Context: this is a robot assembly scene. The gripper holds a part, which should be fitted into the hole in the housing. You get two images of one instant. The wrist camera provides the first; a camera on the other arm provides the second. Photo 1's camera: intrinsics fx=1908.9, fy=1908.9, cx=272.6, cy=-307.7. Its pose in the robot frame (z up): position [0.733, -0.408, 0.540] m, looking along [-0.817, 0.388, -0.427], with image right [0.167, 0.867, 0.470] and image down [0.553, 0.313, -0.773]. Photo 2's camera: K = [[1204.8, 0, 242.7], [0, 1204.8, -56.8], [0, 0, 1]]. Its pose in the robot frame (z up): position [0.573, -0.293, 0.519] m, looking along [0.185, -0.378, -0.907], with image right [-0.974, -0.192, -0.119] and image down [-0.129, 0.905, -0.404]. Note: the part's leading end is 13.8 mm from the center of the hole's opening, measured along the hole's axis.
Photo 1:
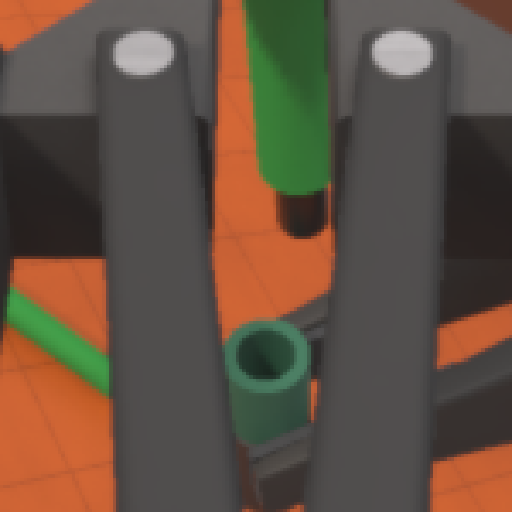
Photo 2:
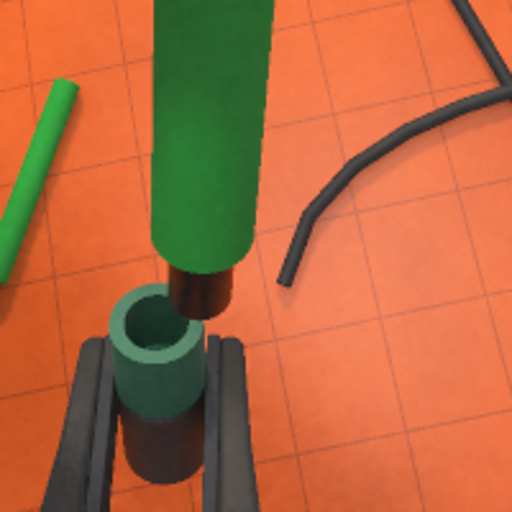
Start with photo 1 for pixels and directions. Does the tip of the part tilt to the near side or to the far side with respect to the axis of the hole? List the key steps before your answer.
Tip at (303, 219)
20 mm back along its center line: (293, 85)
If it were straight, that would be at (302, 92)
The difference has a component of 6.9 px to the far side
At about 6.97 px/mm, that's 6.9 / 6.97 = 1.0 mm
Its back end leans asin(1.0 / 20) = 3° that way, so its tip points to the near side
=> near side

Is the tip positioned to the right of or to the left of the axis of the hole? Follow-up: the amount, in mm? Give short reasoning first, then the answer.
Tip at (303, 219), hole at (265, 354)
Gap along the axis ≈ 13.8 mm
Pushed straight in, it lands at (304, 300)
Its miss has a component of 40.1 px right
Scale that way ≈ 8.81 px/mm
Offset = 40.1 / 8.81 = 4.6 mm
=> right, 4.6 mm

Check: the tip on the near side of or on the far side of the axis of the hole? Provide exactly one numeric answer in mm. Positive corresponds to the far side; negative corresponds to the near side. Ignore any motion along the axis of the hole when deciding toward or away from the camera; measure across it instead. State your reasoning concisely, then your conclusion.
Photo 1: tip at (303, 219), hole at (265, 354)
Photo 2: tip at (199, 295), hole at (156, 322)
Let g be the gap along the axis, d the offset away from photo 1's camera, and s the offset to the right in photo 1
s ≈ 4.5 mm
In photo 1 it looks 14.0 mm out along the axis: 0.6 g + 0.8 d - 0.01 s = 14.0
In photo 2 it looks 1.9 mm out along the axis: 0.58 g - 0.4 d - 0.71 s = 1.9
Solving: g = 13.8 mm, d = 7.2 mm
=> +7.2

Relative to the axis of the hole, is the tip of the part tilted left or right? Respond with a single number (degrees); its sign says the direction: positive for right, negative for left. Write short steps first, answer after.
Tip at (303, 219)
20 mm back along its center line: (293, 85)
If it were straight, that would be at (302, 92)
The difference has a component of 8.5 px left
At about 9.49 px/mm, that's 8.5 / 9.49 = 0.9 mm
Its back end leans asin(0.9 / 20) = 3° that way, so its tip points right
=> +3

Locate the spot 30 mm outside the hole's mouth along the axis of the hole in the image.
(260, 171)

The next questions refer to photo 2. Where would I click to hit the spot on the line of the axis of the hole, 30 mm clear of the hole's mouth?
(138, 115)

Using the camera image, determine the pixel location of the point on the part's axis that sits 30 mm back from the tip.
(212, 46)

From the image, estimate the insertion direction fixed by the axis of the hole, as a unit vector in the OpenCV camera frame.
[0.01, 0.80, 0.60]

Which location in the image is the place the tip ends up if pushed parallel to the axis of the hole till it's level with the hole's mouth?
(203, 381)
